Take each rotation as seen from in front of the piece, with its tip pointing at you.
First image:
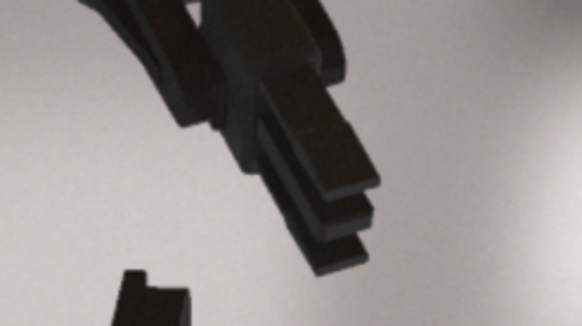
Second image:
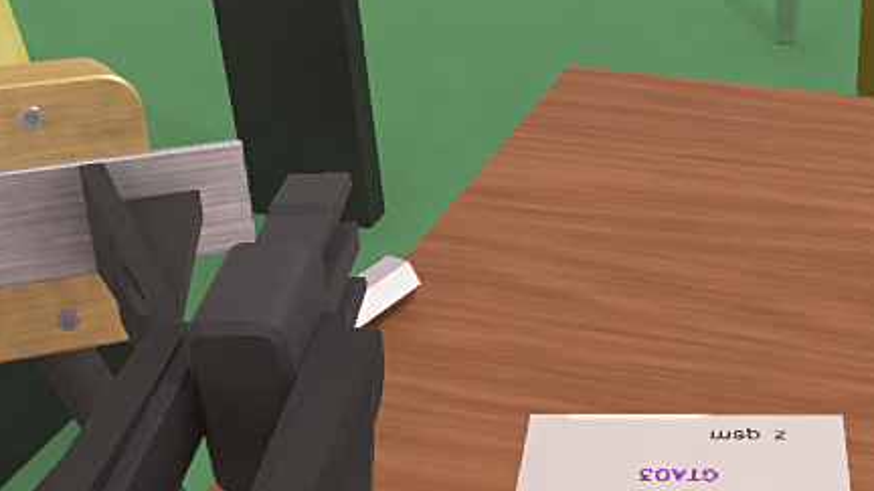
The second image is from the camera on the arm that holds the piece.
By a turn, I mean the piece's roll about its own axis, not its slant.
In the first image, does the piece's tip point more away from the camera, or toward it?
Toward
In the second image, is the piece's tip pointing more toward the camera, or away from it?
Away
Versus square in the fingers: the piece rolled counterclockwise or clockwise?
Clockwise
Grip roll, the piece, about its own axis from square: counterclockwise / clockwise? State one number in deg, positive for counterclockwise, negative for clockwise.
-2.6
